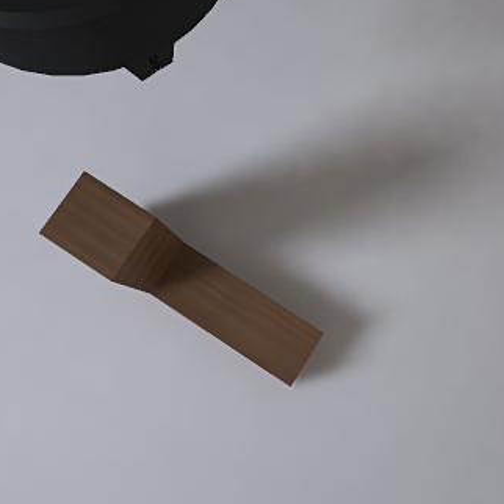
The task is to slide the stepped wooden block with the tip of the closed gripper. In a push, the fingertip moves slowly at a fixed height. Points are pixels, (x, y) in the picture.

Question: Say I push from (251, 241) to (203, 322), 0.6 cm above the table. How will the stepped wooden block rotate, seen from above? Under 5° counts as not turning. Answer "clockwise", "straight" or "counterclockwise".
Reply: clockwise
